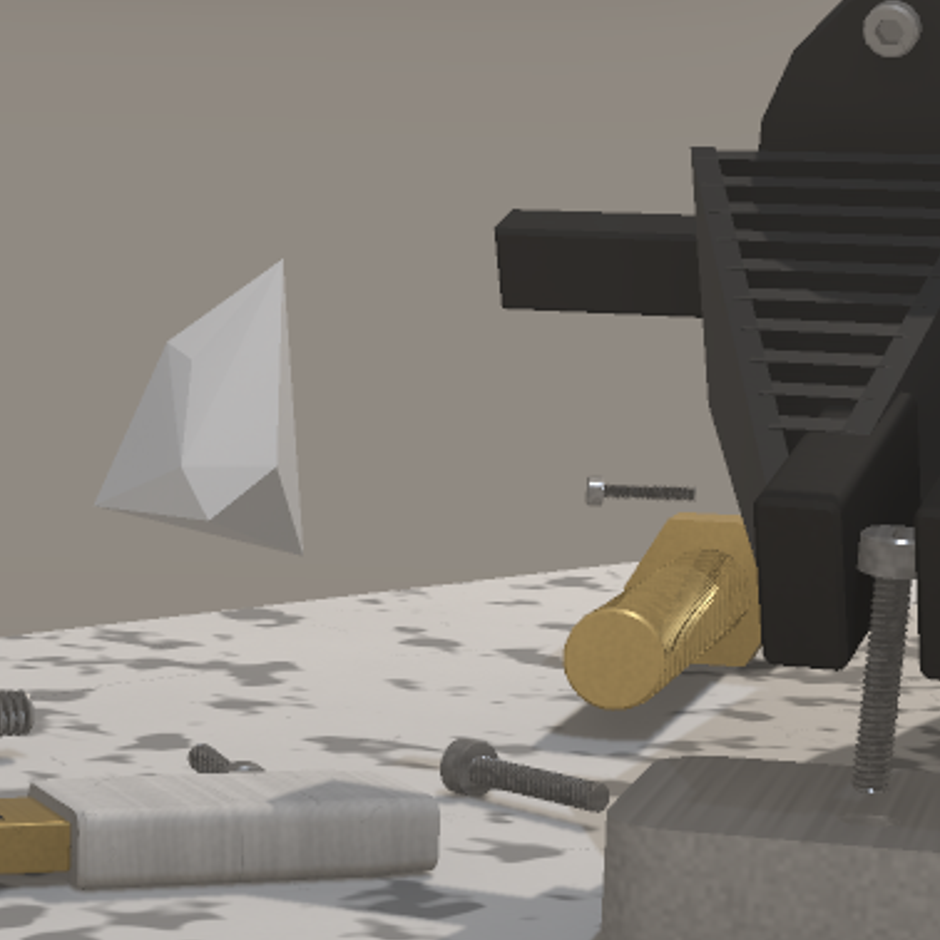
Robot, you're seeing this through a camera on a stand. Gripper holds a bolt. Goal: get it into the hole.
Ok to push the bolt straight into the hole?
No. Tilt the bolt's upper end 2.8° left and 5.9° away from the camera, pivoting on its tip. Move the bolt 0.7 mm away from the camera. Then guide it straight in.

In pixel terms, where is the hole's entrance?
(868, 820)

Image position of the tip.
(869, 788)

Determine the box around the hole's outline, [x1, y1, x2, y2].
[839, 814, 897, 826]

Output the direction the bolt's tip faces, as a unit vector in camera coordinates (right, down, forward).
[-0.05, 0.96, 0.27]

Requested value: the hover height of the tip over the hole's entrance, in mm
2.7

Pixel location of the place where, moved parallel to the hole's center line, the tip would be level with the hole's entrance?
(867, 822)

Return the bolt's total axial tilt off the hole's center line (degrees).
6.6
